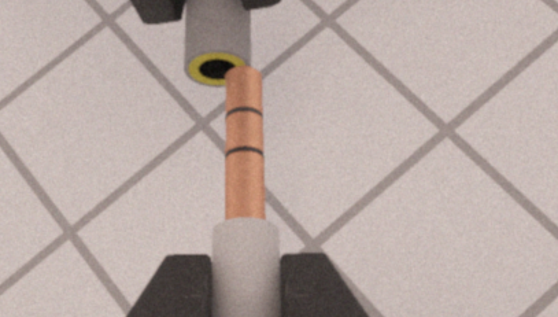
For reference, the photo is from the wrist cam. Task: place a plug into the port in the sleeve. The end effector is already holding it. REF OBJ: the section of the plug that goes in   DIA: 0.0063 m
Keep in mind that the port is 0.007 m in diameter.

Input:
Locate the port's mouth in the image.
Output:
(217, 69)

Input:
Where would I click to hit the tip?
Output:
(243, 73)

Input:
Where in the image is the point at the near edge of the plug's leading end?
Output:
(243, 65)

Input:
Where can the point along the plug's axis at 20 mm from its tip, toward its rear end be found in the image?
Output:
(244, 174)

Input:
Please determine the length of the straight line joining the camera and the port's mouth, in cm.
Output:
14.3 cm

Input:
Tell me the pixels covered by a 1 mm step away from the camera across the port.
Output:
3.1

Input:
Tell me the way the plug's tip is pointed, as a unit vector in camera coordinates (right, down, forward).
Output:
[-0.01, -0.86, 0.51]

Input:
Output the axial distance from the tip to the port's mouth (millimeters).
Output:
3

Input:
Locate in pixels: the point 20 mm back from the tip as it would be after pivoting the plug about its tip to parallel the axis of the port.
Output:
(244, 177)

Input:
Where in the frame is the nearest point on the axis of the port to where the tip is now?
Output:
(217, 84)

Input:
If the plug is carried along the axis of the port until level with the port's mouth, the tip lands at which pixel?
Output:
(243, 58)

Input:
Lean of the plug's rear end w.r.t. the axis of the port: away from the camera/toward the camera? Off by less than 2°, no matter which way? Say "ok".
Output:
Toward

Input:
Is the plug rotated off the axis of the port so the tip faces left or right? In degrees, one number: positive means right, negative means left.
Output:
0

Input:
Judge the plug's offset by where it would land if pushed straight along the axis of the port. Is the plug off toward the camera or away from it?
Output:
toward
